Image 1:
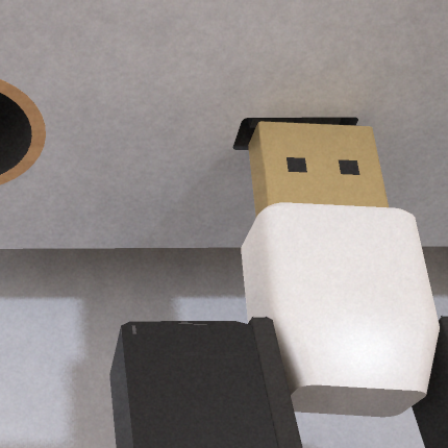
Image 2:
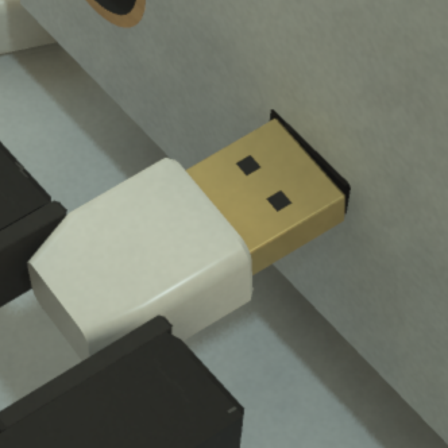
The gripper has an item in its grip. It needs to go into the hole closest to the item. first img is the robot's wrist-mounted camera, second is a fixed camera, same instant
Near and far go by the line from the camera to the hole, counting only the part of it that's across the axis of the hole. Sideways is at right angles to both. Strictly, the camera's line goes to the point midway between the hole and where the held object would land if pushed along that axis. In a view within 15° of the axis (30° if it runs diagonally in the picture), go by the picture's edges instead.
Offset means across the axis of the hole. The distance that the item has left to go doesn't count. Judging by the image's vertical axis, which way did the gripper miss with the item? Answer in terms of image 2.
Down

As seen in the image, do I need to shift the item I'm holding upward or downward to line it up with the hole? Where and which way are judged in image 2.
upward

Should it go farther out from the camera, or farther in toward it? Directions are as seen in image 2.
Farther out from the camera, 1 mm.

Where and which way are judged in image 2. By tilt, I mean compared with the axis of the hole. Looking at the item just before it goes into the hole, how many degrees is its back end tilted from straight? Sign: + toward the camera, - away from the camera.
-7.4°

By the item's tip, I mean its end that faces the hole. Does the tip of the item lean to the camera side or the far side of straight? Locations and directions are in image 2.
It leans to the camera side, by 7.4°.

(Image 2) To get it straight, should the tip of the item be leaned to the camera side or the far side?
Lean it 7.4° to the far side.
